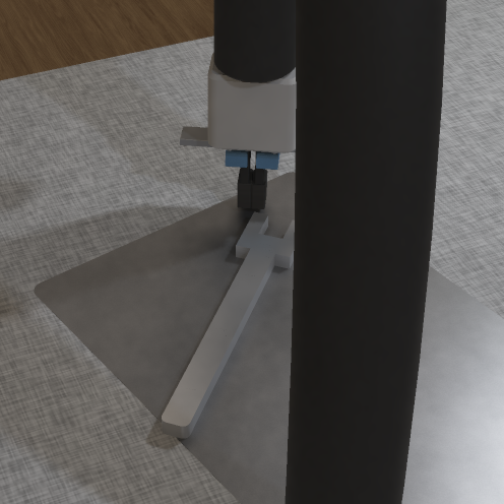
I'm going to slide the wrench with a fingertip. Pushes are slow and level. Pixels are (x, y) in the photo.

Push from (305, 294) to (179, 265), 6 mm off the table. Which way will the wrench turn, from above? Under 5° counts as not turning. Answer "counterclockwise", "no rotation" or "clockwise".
counterclockwise
